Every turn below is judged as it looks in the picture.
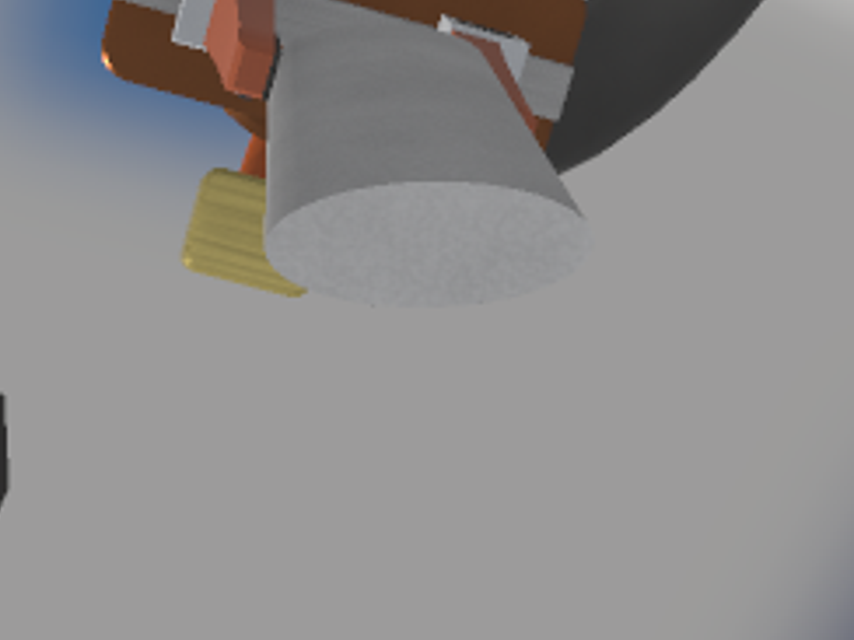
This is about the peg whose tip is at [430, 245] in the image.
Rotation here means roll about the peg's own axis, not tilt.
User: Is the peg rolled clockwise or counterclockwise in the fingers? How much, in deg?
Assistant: 16.5° counterclockwise
